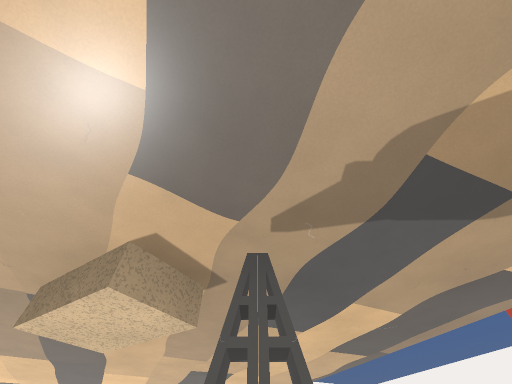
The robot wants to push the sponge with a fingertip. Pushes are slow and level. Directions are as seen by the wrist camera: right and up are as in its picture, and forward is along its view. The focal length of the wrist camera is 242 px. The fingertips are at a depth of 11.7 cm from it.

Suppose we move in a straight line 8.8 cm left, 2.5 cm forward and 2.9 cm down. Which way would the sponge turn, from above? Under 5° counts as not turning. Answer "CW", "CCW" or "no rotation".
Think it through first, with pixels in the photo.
The push goes from (257, 259) to (107, 296).
In the photo, it goes mostly left.
The center of mass is at (114, 305). Projected to the push's height, it's at (111, 312).
The push's line passes above the center of mass.
Pushing left, above the center of mass, turns it counterclockwise.
Answer: CCW

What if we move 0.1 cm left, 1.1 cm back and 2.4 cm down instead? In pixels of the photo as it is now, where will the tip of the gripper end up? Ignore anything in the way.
(255, 321)
